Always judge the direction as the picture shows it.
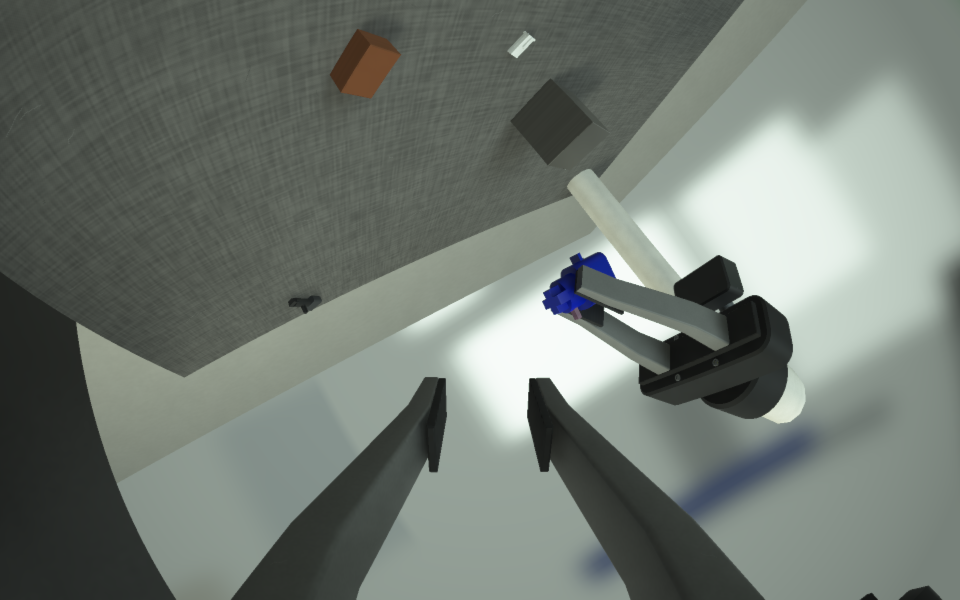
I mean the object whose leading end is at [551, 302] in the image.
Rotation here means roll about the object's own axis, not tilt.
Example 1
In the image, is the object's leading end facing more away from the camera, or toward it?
toward

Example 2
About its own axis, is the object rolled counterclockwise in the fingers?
no

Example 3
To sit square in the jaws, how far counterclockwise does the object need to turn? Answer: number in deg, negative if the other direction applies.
12
